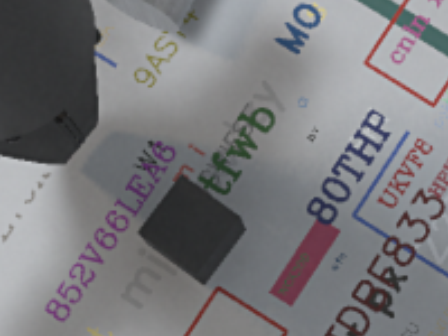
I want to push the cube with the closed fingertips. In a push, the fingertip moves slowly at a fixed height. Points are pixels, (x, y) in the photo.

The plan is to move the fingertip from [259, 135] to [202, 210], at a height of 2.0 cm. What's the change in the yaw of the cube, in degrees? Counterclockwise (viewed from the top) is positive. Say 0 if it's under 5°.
0
